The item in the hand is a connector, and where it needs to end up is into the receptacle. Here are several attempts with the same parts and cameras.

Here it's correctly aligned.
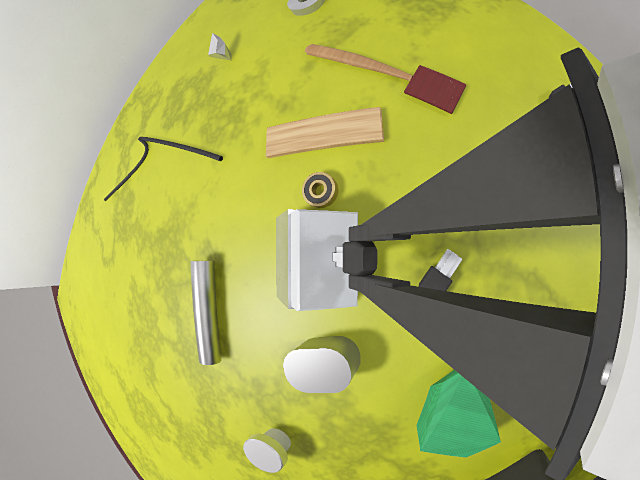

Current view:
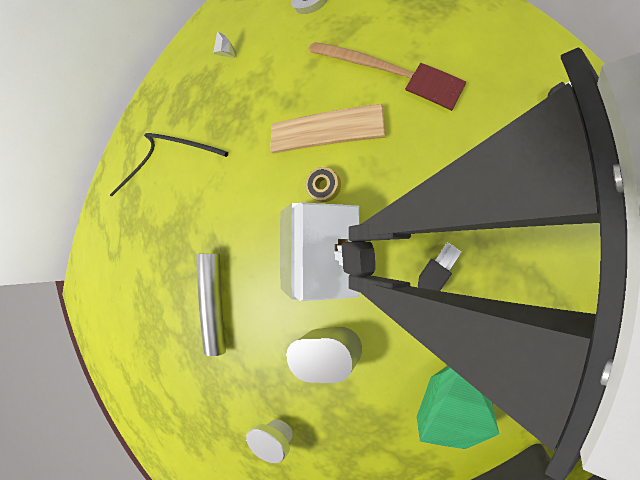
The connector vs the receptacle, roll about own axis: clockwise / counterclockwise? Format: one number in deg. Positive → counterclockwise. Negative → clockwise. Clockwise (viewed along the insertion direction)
6
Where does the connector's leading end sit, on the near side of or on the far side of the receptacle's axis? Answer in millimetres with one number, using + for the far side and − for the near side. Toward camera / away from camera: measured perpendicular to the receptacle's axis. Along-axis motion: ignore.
-1.6
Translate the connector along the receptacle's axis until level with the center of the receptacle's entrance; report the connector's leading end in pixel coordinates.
(340, 254)
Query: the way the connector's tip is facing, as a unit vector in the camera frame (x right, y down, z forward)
[-0.25, -0.06, 0.97]

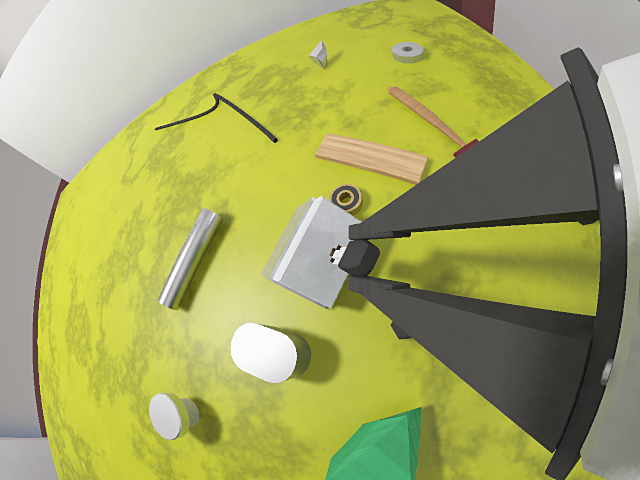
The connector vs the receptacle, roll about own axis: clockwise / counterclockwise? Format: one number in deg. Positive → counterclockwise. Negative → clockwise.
-1
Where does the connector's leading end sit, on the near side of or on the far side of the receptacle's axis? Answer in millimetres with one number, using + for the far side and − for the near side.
-1.1
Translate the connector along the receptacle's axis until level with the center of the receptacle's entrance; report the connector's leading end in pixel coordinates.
(336, 258)
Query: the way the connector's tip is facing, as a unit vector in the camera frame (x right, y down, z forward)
[-0.32, 0.04, 0.95]

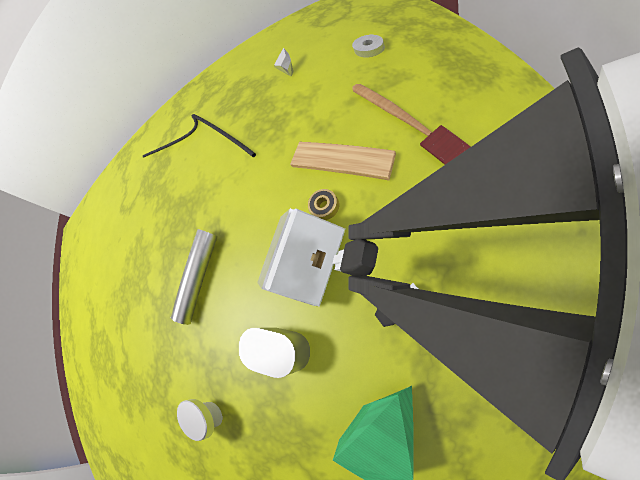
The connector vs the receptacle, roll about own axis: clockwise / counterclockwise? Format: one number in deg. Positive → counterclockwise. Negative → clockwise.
4
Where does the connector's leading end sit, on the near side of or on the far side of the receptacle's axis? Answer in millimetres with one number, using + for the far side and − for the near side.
5.3
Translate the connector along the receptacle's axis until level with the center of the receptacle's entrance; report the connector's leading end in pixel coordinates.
(326, 260)
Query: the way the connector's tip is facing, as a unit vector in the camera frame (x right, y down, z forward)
[-0.31, 0.14, 0.94]
